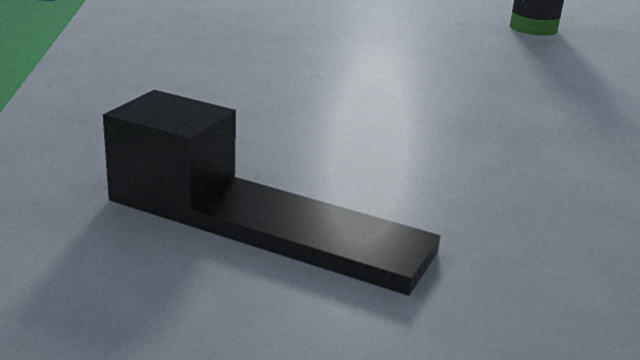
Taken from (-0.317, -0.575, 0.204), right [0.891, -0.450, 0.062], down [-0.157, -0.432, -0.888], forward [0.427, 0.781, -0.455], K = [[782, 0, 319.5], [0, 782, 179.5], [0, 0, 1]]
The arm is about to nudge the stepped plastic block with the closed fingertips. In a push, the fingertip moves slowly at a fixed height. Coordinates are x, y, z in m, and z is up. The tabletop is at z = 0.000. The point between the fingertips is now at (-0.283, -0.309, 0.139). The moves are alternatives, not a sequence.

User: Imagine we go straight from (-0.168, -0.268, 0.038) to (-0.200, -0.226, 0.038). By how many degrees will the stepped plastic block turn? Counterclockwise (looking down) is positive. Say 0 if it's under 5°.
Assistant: 0

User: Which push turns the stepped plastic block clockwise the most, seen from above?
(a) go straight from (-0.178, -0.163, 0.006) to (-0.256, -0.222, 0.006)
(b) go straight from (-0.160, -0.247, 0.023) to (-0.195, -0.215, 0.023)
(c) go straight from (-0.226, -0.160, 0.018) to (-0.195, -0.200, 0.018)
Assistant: (c)

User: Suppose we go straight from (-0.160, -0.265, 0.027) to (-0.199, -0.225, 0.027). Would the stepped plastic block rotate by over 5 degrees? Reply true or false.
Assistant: false
